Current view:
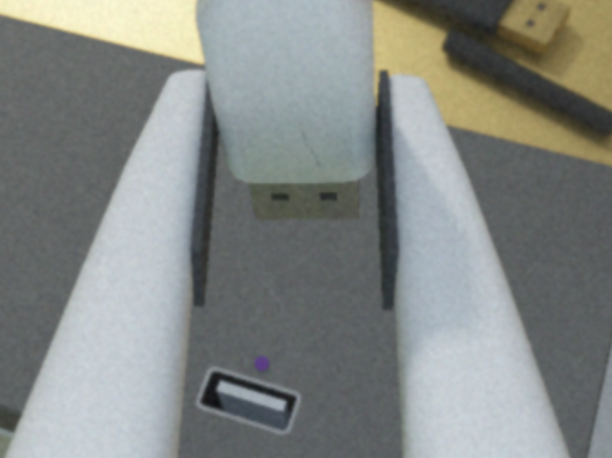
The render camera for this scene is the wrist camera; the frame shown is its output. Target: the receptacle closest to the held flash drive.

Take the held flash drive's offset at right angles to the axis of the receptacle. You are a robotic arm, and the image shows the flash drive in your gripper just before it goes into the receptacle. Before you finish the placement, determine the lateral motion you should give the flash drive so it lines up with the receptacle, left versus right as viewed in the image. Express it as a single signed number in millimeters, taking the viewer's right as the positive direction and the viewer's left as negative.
-12.8 mm
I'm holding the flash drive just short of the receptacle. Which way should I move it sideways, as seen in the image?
Left.
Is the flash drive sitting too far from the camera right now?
Yes
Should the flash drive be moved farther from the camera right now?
No
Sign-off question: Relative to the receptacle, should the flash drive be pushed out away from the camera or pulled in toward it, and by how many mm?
In toward the camera, 7.5 mm
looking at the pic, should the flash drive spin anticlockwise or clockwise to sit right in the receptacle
clockwise
